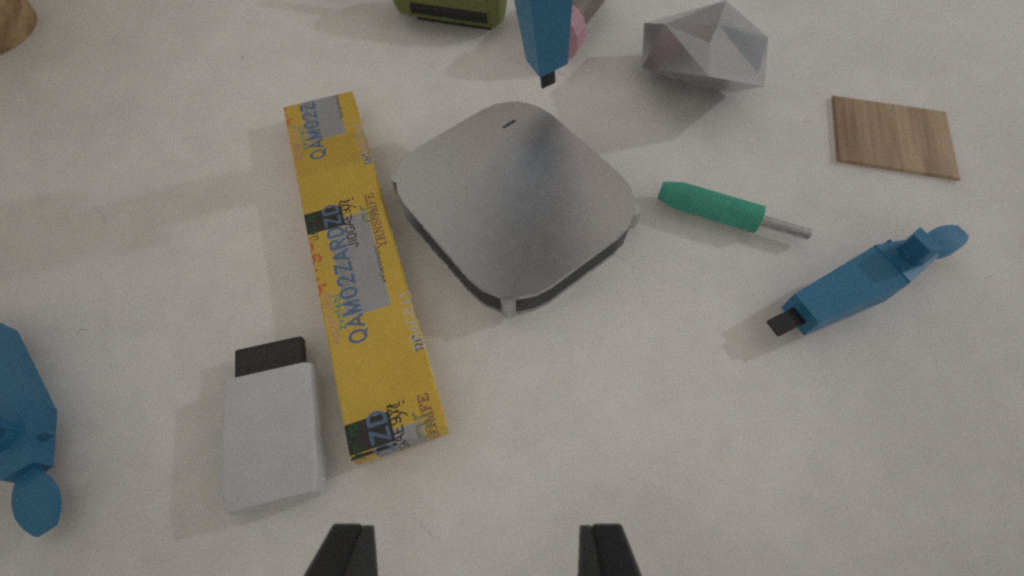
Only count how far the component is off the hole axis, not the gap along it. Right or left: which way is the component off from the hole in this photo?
It's off to the right.

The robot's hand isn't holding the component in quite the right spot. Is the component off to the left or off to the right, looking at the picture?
It's off to the right.

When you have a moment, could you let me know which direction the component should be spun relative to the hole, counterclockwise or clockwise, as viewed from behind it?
Counterclockwise

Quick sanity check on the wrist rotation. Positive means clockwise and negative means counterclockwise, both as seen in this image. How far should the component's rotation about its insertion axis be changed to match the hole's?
-11.1°

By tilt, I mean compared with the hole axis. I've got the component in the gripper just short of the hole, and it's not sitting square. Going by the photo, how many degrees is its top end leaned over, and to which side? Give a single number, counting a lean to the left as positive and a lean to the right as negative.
5.7°

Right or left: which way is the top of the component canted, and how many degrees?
Left, 5.7 degrees

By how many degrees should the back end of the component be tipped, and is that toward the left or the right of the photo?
5.7°, toward the right.

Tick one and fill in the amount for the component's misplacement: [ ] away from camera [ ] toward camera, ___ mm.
Away from camera, 13.2 mm

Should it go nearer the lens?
Yes

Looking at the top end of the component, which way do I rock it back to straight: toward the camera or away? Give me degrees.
Away from the camera, 3.6°
